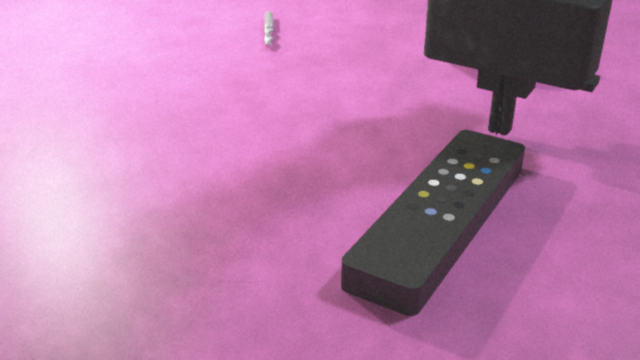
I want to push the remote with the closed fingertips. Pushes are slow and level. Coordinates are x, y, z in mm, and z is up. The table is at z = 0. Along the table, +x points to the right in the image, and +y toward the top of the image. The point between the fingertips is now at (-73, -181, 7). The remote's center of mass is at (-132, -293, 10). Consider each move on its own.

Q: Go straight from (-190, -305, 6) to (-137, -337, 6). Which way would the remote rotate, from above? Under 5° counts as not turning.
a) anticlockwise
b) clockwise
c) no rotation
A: a

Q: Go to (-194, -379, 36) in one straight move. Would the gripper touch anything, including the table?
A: Yes

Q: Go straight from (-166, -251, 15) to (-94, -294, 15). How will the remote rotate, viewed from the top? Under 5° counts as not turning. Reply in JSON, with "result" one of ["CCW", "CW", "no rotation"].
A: {"result": "CW"}

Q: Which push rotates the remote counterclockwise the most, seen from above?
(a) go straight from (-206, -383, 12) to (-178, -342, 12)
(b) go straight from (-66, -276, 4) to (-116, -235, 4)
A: (b)

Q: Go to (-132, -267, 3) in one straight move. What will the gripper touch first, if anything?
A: The remote

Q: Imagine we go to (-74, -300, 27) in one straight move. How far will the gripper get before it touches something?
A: About 31 mm

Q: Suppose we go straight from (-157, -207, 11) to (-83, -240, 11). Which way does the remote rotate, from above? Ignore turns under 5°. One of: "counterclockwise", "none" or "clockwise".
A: clockwise

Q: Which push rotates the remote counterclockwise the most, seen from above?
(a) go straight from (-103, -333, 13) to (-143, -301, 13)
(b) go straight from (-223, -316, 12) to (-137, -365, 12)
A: (b)

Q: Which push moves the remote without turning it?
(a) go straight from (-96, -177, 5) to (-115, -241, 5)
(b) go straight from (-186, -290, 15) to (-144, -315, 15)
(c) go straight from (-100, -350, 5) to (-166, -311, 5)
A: (a)

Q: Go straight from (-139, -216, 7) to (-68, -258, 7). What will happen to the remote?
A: It slides, and turns clockwise by about 35° (seen from above).
